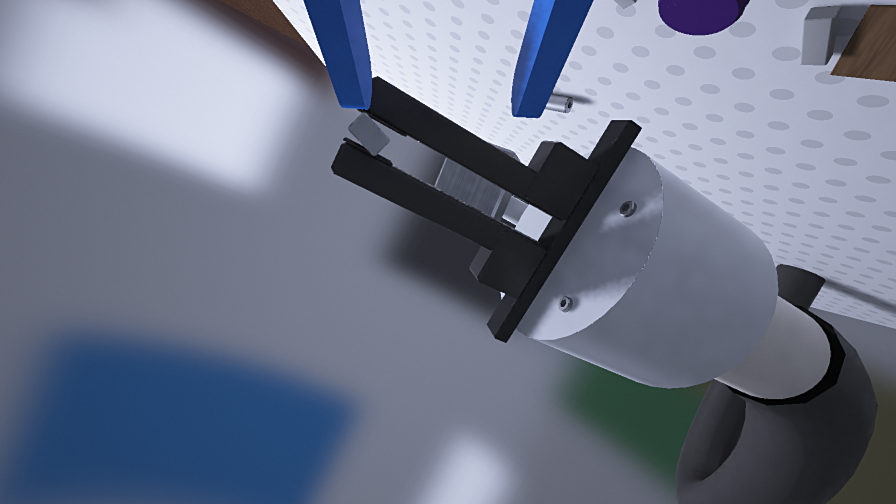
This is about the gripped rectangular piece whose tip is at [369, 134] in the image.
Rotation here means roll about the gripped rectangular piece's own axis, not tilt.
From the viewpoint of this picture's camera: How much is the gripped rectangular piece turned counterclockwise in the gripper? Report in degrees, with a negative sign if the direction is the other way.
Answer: -19
